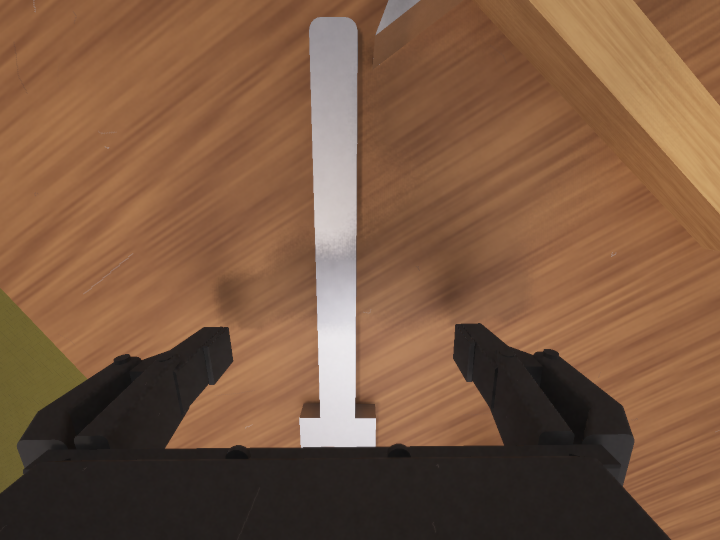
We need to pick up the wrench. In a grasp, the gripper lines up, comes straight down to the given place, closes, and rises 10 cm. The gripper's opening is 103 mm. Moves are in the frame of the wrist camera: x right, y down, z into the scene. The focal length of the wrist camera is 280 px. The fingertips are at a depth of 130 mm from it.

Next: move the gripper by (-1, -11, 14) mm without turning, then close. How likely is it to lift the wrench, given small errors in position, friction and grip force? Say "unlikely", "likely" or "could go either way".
could go either way

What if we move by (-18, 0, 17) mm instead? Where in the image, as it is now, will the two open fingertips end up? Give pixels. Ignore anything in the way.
(211, 335) and (407, 332)
